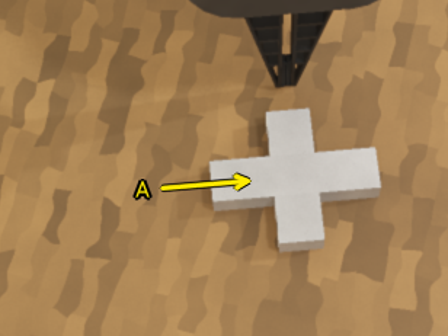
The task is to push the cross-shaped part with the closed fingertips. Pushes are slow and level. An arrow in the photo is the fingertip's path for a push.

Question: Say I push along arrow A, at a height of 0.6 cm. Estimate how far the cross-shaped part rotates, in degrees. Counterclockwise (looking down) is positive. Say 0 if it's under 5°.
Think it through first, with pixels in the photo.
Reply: The push goes from (162, 188) to (247, 180).
In the photo, it goes mostly right.
The center of mass is at (294, 179).
The push's line passes through the center of mass.
Pushing right, through the center of mass, slides it with almost no turn.
Answer: 0
